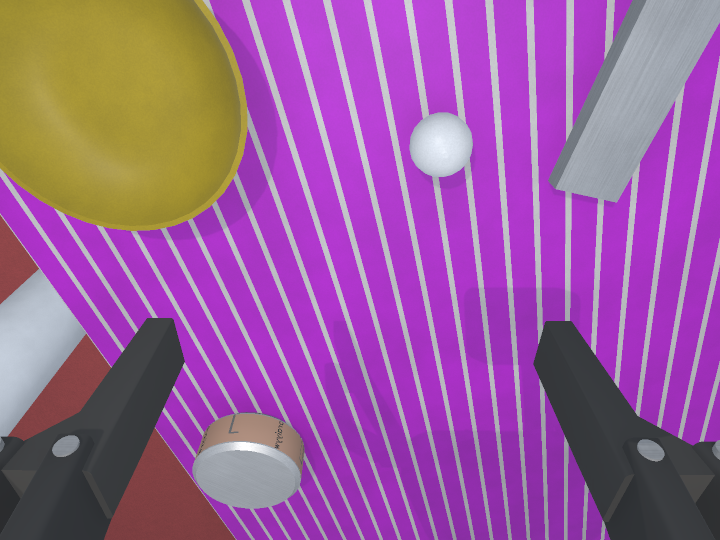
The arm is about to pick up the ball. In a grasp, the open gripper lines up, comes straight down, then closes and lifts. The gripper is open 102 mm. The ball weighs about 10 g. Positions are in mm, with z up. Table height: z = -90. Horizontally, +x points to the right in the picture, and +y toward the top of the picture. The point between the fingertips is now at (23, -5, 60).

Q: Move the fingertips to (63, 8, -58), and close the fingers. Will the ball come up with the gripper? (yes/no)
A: no
